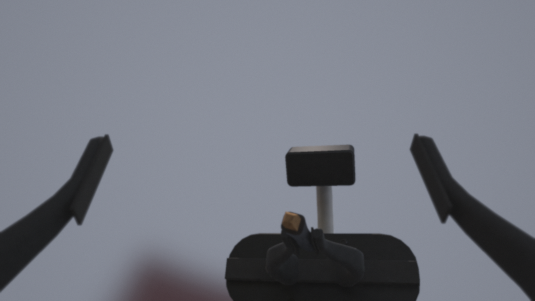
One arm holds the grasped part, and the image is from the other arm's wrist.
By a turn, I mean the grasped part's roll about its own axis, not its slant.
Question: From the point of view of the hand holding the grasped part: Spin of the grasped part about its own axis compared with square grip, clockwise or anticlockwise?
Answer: Anticlockwise

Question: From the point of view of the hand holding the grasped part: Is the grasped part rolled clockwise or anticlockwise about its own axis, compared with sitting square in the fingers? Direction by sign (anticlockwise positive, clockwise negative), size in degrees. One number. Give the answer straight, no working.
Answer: 16

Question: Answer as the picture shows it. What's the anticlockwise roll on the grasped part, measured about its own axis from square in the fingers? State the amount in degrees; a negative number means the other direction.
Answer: -16

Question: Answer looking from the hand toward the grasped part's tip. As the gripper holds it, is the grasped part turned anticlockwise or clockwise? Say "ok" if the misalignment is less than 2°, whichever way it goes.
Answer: Anticlockwise
